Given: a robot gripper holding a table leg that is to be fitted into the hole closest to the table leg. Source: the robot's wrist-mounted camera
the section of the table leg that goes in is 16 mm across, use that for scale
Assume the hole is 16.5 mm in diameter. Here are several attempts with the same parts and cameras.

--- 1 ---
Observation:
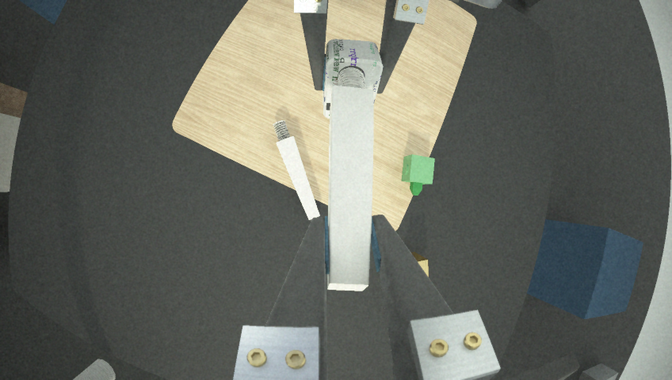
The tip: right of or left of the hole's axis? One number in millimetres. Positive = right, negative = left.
-0.1
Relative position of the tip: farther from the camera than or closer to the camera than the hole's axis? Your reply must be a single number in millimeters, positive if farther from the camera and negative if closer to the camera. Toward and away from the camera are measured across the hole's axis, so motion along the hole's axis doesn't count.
0.2
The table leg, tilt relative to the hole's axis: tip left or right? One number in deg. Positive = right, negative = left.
4.4
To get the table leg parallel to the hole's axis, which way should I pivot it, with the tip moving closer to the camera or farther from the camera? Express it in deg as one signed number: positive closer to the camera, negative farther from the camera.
1.3
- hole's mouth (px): (351, 76)
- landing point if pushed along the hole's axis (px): (351, 76)
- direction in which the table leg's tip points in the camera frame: [0.04, -0.87, 0.49]

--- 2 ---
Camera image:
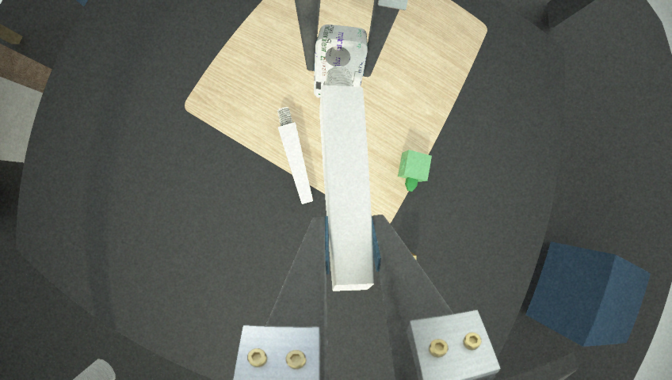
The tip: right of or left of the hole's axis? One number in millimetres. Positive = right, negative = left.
1.9
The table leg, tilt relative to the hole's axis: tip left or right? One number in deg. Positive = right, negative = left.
-6.2
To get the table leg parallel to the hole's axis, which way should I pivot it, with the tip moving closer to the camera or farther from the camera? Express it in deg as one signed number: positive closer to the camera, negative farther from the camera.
-1.2
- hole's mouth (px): (337, 56)
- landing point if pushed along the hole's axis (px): (340, 57)
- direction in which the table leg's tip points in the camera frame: [-0.04, -0.88, 0.48]

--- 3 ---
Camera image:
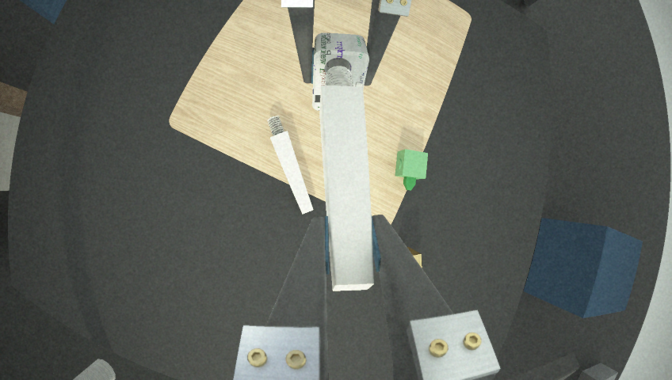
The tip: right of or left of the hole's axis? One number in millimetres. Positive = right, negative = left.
0.0
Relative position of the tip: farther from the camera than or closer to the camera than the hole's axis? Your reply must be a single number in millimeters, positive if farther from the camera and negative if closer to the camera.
0.0
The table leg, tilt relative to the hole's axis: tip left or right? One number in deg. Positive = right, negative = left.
0.0
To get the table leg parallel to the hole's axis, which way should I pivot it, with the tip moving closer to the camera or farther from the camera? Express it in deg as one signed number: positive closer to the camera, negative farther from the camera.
0.0
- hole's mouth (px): (338, 68)
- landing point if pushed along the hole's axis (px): (338, 68)
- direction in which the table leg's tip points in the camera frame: [-0.04, -0.88, 0.48]
